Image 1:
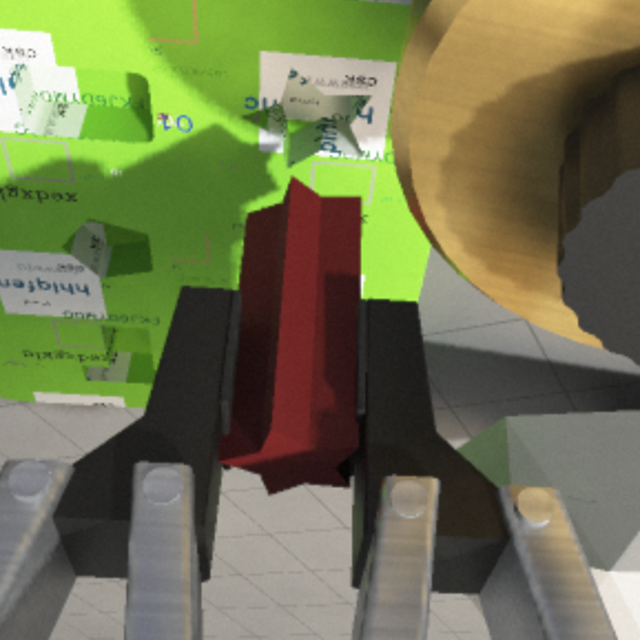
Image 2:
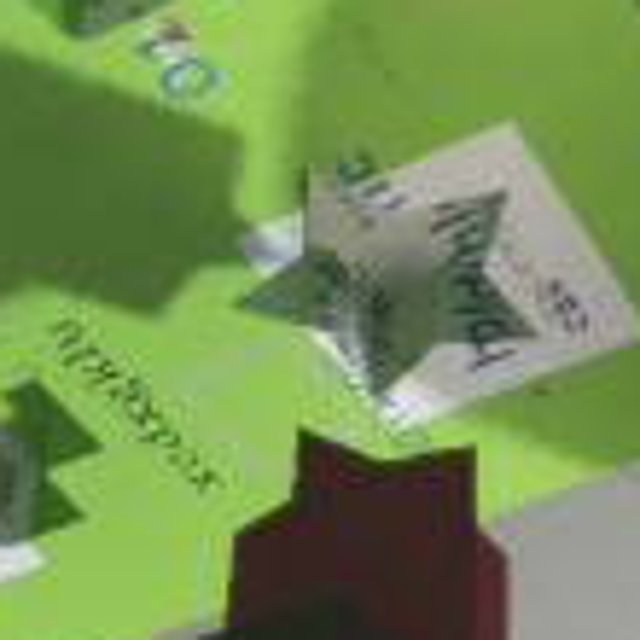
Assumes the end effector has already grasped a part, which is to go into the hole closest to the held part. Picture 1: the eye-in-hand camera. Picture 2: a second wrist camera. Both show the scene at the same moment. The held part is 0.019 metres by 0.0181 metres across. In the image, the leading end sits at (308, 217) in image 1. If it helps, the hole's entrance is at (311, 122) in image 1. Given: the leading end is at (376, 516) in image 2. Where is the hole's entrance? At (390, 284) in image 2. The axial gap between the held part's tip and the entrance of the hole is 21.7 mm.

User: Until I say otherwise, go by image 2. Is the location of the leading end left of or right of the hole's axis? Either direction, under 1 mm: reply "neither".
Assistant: neither
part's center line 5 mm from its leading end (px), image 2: (373, 573)
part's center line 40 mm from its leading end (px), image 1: (295, 438)
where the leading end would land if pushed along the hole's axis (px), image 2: (387, 294)
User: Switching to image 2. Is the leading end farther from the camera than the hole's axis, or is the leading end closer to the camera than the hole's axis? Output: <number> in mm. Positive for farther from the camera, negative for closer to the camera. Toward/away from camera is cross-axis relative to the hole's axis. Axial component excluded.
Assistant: 1.0
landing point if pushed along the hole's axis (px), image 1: (314, 126)
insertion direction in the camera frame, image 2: [0.00, -0.79, 0.62]
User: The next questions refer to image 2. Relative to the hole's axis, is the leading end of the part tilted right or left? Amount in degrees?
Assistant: right, 0.1°
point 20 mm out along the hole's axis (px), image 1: (305, 206)
